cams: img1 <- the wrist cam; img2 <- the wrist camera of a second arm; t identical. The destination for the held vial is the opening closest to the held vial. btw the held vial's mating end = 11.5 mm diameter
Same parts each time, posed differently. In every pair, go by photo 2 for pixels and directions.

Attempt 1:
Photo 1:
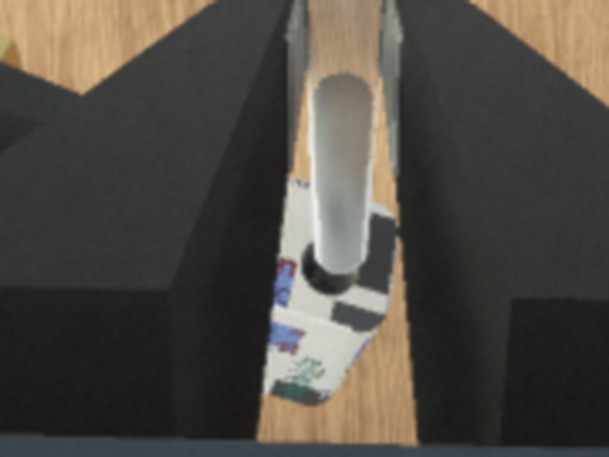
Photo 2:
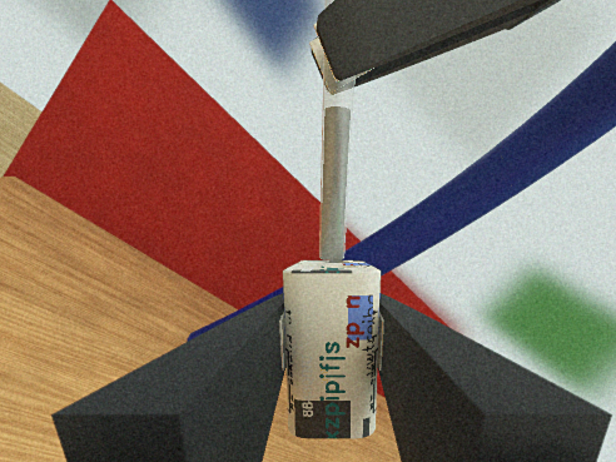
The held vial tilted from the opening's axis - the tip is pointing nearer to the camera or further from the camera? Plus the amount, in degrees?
Further, 11.4°
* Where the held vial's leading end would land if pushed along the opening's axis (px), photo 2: [331, 261]
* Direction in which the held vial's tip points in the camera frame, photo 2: [-0.04, 0.93, 0.38]

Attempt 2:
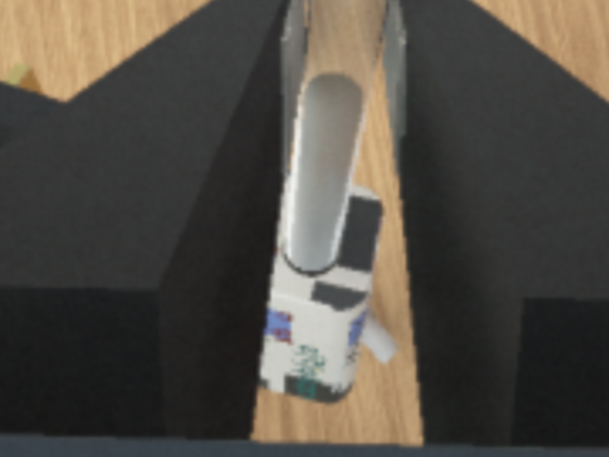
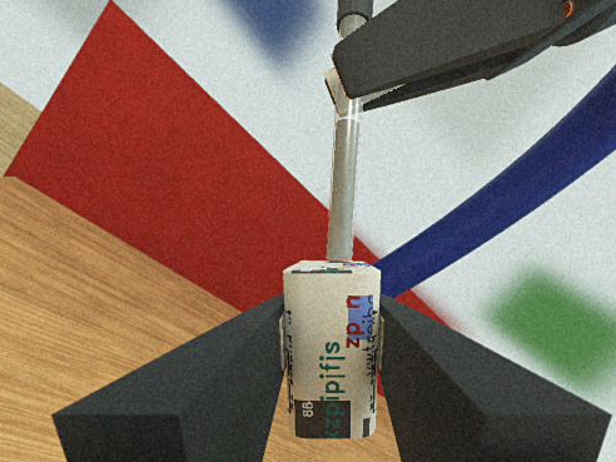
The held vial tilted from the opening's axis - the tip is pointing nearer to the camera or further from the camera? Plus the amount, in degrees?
Nearer, 3.1°
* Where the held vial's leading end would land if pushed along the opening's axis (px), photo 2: [338, 261]
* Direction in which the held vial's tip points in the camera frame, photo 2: [-0.06, 0.99, 0.13]
